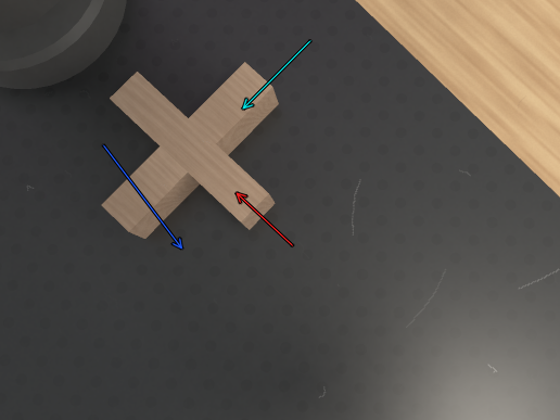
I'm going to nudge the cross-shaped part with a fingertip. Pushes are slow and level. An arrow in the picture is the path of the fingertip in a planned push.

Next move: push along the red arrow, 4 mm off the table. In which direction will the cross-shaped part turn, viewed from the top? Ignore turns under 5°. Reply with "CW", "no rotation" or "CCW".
no rotation
